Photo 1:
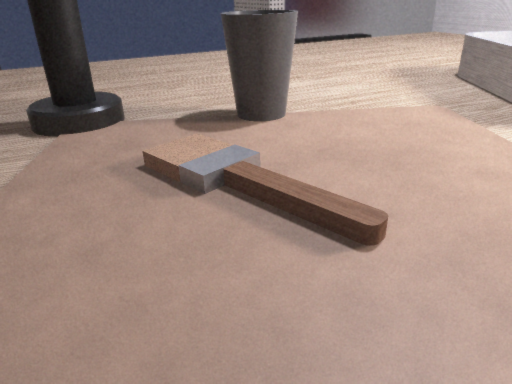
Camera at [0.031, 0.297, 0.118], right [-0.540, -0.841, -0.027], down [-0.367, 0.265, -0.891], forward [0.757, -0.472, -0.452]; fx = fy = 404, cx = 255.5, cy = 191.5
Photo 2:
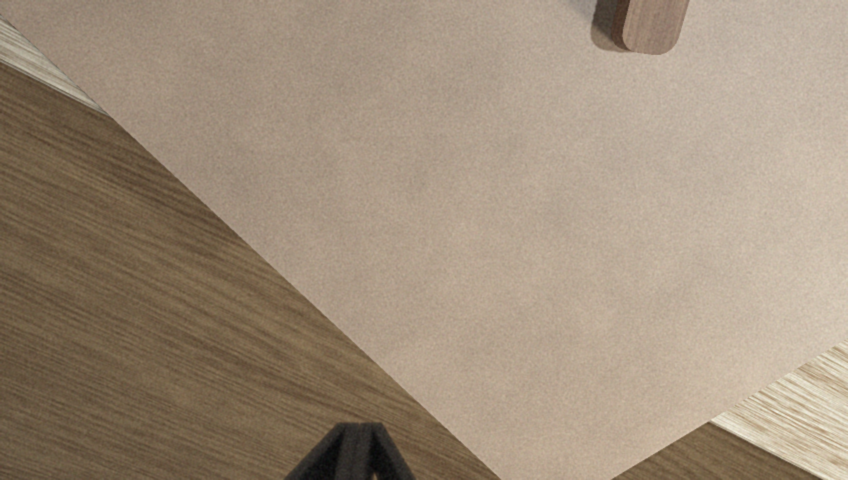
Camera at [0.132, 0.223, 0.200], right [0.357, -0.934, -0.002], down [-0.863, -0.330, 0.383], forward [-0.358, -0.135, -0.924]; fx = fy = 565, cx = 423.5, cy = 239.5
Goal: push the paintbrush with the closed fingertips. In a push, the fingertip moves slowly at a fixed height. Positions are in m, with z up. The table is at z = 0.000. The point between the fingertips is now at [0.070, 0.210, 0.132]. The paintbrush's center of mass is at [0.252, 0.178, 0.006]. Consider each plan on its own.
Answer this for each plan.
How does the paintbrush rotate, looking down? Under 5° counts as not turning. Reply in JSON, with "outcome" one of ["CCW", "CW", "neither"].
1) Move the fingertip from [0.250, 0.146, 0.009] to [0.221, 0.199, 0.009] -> {"outcome": "CW"}
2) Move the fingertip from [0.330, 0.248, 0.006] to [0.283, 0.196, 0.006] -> {"outcome": "CW"}
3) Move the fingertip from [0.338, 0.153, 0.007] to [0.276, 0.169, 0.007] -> {"outcome": "CCW"}
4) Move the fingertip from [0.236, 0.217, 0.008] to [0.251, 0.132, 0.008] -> {"outcome": "CCW"}
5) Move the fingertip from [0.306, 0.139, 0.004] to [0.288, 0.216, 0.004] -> {"outcome": "CCW"}
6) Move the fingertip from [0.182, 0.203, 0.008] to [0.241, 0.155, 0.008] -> {"outcome": "CCW"}
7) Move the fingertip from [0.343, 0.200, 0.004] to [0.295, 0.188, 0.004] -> {"outcome": "neither"}
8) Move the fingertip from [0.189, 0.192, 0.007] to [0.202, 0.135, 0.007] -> {"outcome": "CCW"}
